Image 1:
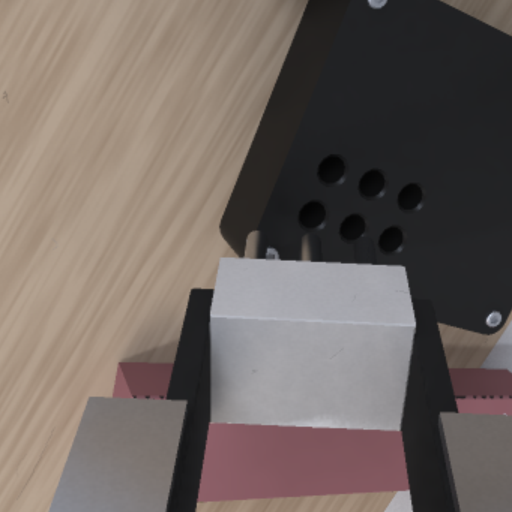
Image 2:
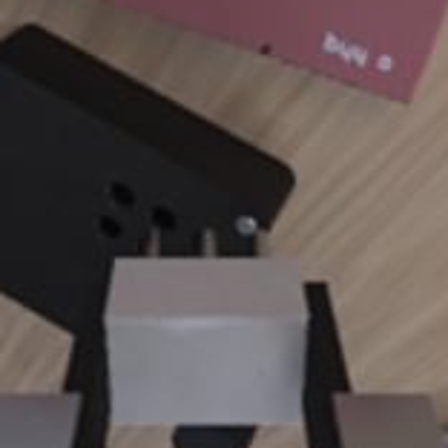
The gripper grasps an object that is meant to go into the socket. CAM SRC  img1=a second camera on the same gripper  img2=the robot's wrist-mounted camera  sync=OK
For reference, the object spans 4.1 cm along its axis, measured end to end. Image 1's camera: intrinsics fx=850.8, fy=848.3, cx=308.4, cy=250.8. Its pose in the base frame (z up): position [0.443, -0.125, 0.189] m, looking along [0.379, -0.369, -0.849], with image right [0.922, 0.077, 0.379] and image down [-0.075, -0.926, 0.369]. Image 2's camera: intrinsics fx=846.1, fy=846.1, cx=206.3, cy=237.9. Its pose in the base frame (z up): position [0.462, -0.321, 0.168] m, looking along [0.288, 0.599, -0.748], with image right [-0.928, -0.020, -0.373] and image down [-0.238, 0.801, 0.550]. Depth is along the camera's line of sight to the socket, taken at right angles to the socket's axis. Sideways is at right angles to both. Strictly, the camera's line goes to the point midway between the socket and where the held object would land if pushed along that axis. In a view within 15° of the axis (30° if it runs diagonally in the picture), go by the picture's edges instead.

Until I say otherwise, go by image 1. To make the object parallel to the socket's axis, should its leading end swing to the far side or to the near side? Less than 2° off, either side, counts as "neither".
Near side
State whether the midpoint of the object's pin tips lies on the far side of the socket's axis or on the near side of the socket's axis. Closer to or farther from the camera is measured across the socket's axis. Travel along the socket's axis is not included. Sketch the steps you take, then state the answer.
Image 1: leading end at (309, 265), socket at (363, 206)
Image 2: leading end at (206, 261), socket at (154, 236)
Let g be the gap along the axis, d the offset away from image 1's camera, and s the offset downward in image 1
s ≈ 19.0 mm
In image 1 it looks -1.9 mm out along the axis: 0.54 g + 0.84 d - 0.07 s = -1.9
In image 2 it looks -2.6 mm out along the axis: 0.69 g - 0.13 d - 0.71 s = -2.6
Solving: g = 14.0 mm, d = -9.7 mm
Answer: Near side
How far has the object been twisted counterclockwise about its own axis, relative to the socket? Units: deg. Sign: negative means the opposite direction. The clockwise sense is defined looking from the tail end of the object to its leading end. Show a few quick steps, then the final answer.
Across its leading end, its midline runs from (249, 262) to (368, 268)
Matched to the socket, that would run from (254, 243) to (362, 287)
So it's rolled about 22° counterclockwise
Answer: 22
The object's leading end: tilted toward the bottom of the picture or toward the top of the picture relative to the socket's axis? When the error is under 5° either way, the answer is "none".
Up
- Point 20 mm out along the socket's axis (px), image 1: (402, 235)
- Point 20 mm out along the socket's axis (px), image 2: (119, 282)
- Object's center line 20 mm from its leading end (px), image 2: (206, 310)
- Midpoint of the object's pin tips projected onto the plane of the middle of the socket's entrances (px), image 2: (228, 228)
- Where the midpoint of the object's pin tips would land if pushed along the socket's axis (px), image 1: (287, 243)
